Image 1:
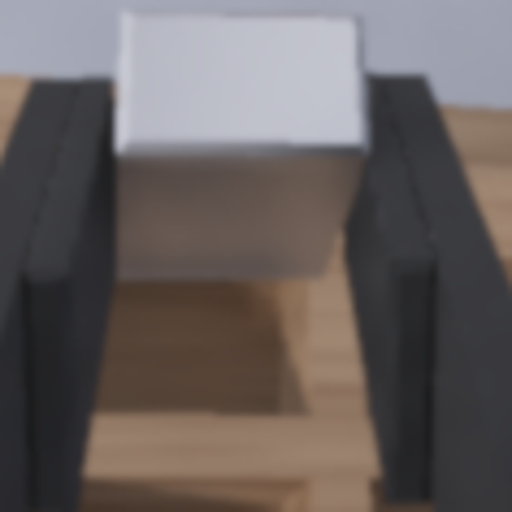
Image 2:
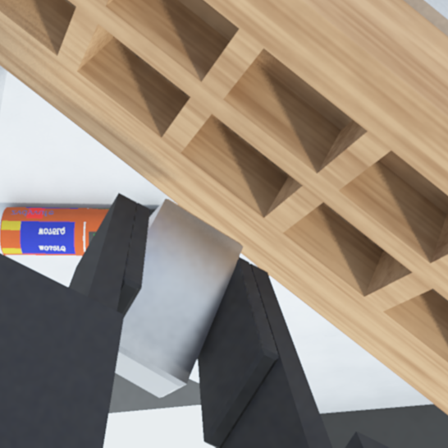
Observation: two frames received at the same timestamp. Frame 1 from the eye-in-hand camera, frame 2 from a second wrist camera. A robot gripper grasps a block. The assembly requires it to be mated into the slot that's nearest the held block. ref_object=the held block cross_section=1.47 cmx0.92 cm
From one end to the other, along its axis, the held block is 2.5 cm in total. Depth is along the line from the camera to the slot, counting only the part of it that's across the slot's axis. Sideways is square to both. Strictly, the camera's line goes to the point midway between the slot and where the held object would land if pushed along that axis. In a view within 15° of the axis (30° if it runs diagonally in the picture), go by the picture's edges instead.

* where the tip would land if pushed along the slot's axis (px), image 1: (190, 274)
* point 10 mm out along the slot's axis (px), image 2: (212, 208)
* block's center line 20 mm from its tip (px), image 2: (143, 338)
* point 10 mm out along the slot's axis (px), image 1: (215, 287)
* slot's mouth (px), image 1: (192, 325)
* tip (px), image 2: (194, 230)
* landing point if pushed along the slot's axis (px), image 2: (229, 179)
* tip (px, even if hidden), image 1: (220, 220)
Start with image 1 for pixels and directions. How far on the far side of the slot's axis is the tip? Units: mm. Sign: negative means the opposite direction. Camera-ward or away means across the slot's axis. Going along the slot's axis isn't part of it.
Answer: 4
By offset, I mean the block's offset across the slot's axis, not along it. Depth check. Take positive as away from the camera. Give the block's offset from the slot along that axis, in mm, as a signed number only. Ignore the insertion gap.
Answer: +4
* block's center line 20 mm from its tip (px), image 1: (238, 110)
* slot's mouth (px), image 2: (239, 168)
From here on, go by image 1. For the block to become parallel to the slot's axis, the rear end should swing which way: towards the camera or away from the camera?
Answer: away
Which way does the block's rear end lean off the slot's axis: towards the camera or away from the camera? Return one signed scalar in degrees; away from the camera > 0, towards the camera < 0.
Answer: -4
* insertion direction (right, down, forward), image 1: [-0.25, 0.52, 0.82]
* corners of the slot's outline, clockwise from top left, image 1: (75, 236), (307, 247), (312, 417), (65, 412)
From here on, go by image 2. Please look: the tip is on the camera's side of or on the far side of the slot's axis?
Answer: far side
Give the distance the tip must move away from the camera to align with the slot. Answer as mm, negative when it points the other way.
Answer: -4
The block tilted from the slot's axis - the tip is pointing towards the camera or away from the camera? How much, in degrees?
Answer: towards, 1 deg
